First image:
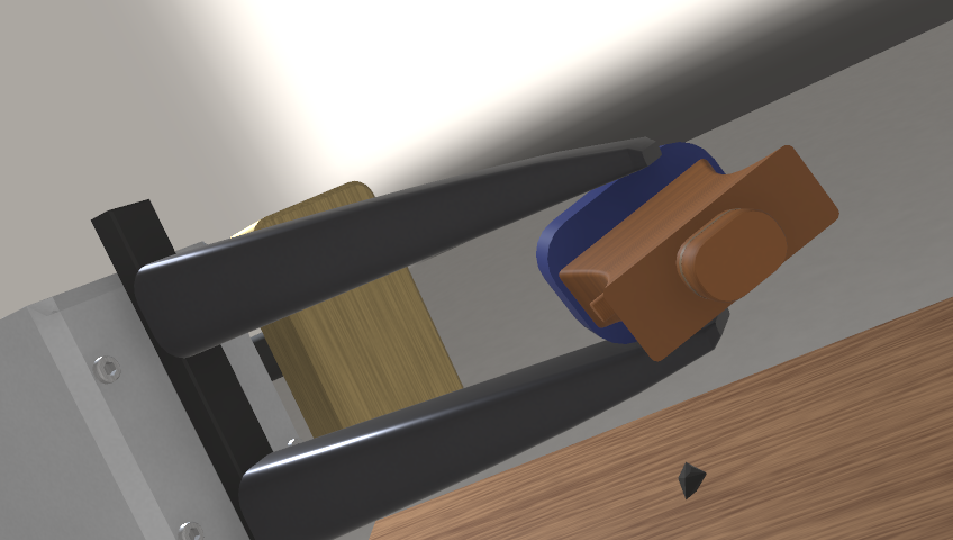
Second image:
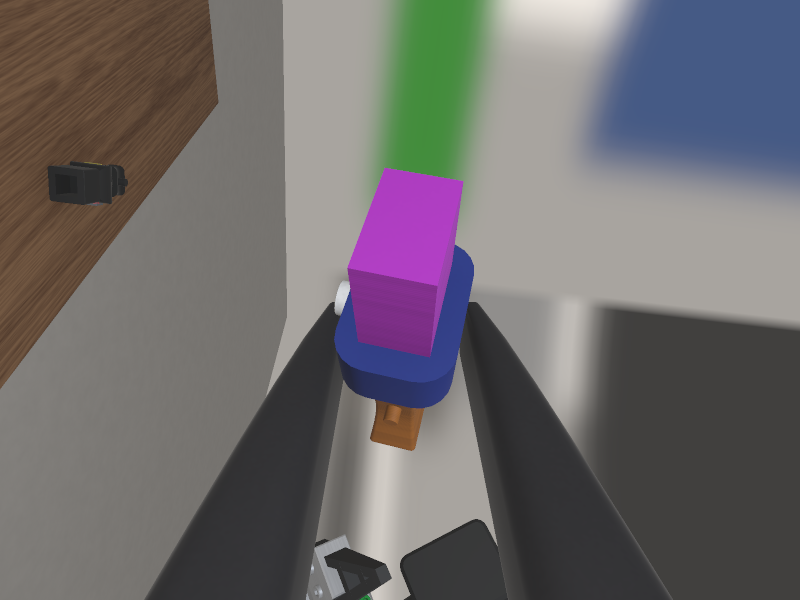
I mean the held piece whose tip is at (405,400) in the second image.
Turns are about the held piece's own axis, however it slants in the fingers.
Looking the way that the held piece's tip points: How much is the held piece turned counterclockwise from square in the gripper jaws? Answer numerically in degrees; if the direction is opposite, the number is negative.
-14
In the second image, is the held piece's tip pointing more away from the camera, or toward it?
Away
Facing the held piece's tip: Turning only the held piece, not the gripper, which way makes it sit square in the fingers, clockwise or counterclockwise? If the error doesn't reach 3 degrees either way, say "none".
Clockwise
